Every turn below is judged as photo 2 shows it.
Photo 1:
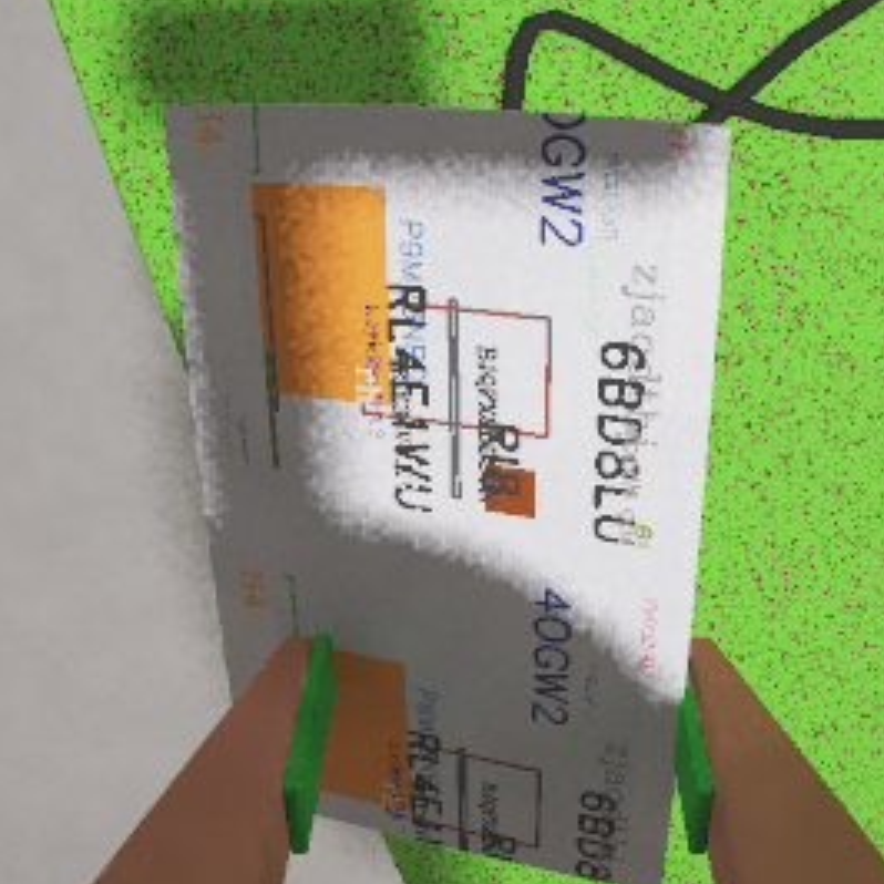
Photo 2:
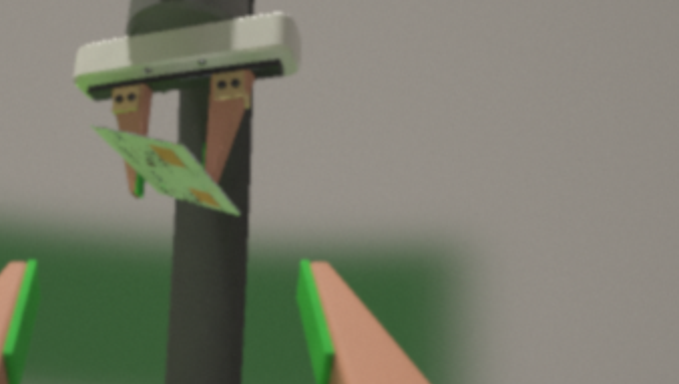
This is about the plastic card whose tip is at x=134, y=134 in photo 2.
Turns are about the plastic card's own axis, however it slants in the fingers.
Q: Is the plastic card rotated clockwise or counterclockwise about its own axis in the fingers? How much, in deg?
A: clockwise, 19°
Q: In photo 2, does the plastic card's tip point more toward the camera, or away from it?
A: toward
